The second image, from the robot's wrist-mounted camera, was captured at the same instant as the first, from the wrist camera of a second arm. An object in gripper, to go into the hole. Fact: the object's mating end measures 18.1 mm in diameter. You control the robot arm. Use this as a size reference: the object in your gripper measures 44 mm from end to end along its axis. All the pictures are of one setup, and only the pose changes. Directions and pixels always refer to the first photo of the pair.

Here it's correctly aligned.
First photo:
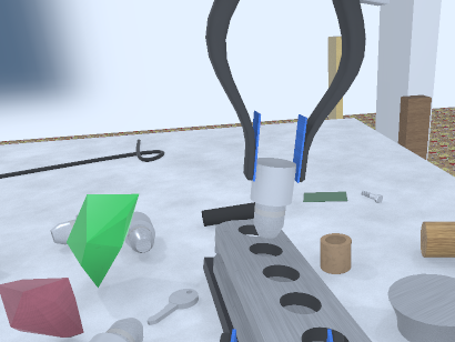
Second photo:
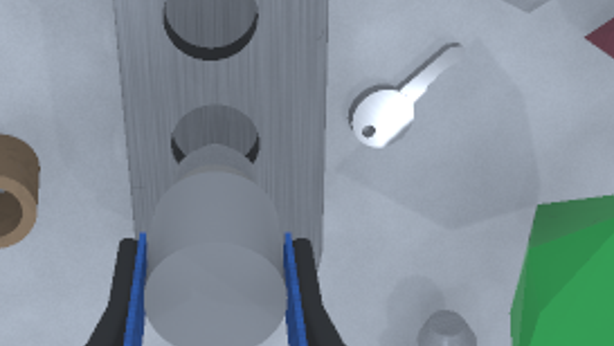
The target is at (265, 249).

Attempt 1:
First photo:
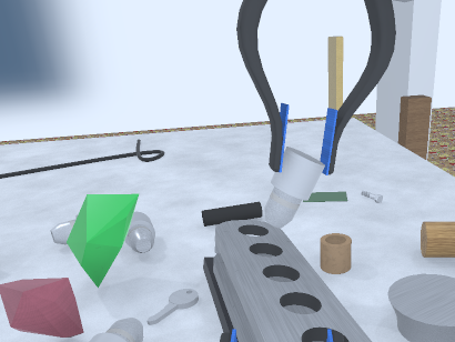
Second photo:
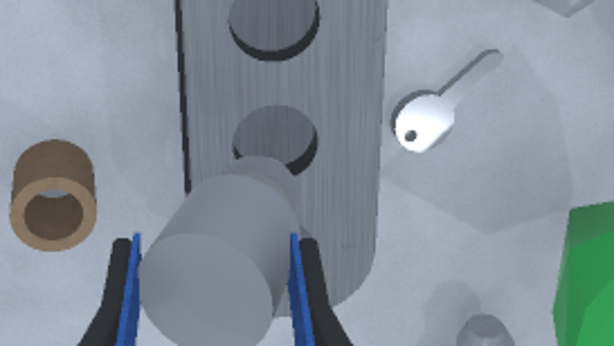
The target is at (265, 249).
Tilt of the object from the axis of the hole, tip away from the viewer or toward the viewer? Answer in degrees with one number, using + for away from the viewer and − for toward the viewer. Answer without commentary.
-4
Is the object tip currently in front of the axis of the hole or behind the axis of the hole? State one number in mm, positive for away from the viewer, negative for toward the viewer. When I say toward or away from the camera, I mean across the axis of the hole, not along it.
1.0
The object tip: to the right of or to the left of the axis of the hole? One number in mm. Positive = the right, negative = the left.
3.0
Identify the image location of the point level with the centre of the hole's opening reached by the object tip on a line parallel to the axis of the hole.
(270, 249)

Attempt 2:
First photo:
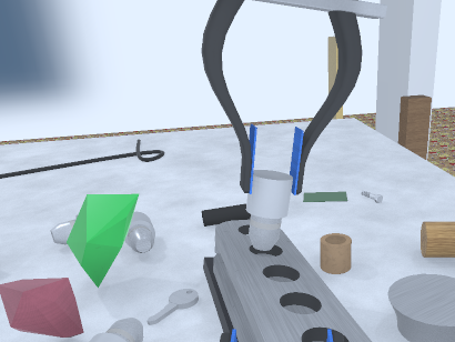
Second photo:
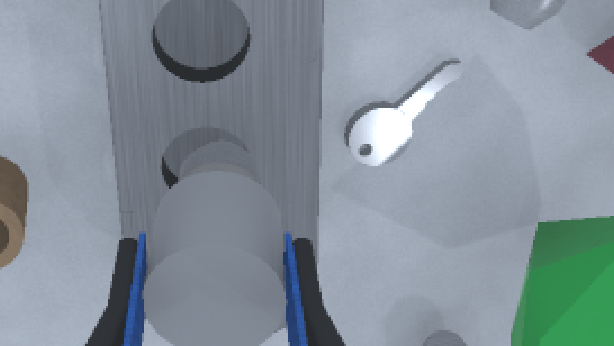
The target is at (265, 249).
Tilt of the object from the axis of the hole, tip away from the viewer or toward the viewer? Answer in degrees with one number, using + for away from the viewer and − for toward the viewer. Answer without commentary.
-2
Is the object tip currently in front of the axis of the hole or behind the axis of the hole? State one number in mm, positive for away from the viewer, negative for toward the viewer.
-3.9
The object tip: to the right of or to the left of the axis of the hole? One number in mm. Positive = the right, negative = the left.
-2.3
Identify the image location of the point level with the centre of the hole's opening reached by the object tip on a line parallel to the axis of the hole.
(261, 251)

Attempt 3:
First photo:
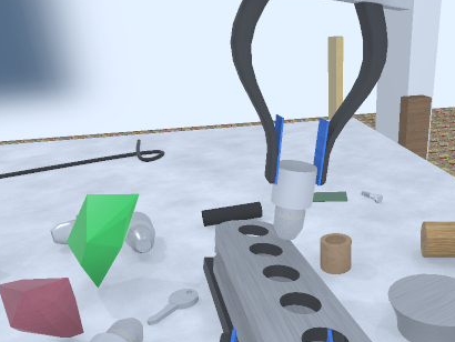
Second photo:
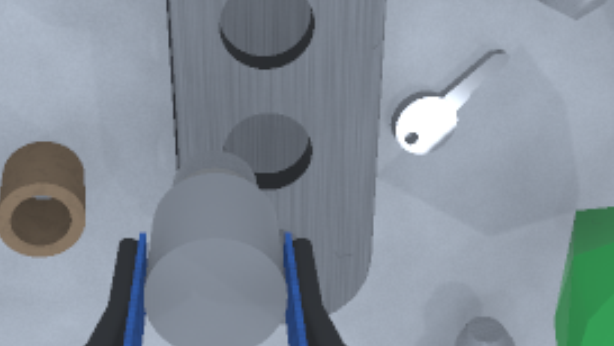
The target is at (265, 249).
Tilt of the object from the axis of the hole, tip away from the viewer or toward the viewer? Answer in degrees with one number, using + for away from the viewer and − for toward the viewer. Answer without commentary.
3
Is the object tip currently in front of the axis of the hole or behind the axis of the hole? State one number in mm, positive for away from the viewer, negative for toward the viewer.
3.6
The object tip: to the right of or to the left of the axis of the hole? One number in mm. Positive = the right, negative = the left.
11.7
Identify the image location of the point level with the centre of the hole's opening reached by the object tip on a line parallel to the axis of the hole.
(285, 249)

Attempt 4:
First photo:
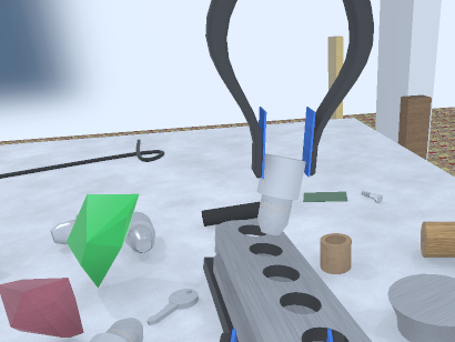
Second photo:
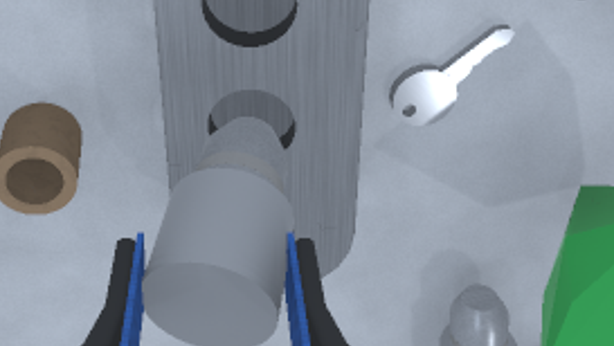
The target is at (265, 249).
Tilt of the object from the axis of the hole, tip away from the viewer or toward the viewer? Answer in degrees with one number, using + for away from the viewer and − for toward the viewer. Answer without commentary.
-10
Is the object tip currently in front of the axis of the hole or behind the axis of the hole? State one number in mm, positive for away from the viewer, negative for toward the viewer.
-6.6
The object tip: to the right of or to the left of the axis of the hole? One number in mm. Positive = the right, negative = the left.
1.7
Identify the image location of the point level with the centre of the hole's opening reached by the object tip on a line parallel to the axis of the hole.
(268, 254)

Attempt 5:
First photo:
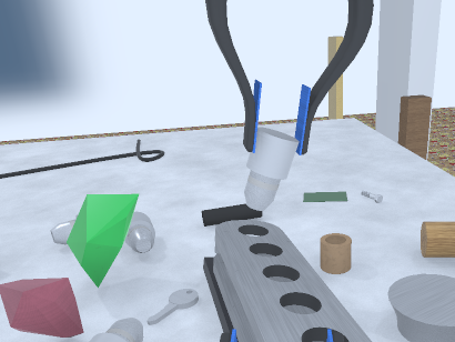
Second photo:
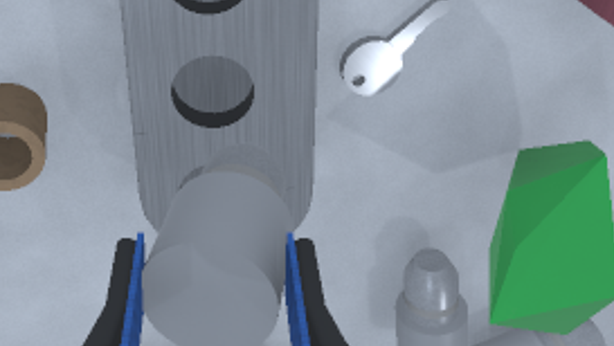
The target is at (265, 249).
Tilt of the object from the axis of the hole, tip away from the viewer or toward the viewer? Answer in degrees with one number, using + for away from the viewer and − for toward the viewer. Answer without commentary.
-1
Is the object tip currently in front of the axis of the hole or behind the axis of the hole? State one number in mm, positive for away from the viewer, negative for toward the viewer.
1.1
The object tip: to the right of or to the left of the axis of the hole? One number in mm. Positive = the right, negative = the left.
-8.6
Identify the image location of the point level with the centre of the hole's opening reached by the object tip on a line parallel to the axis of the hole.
(251, 247)
